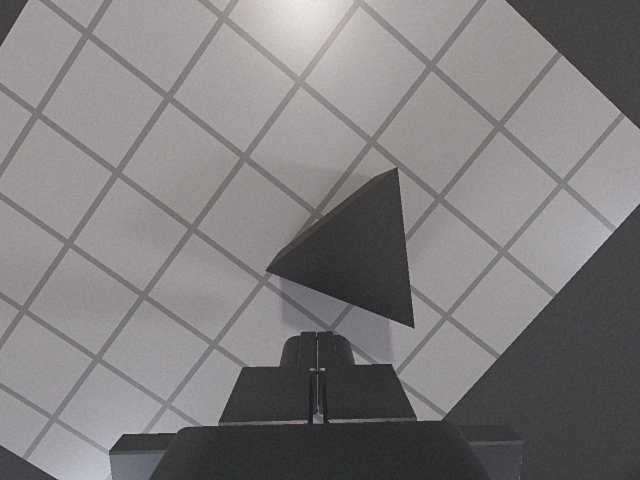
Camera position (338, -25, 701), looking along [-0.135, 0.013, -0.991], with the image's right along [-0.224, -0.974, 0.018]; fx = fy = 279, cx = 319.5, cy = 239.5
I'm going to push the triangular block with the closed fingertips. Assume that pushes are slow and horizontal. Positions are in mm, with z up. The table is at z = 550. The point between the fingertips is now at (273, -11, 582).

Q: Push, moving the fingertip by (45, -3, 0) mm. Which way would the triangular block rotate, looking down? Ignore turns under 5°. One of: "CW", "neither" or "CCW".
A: CW

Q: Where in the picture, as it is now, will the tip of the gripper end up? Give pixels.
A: (300, 252)
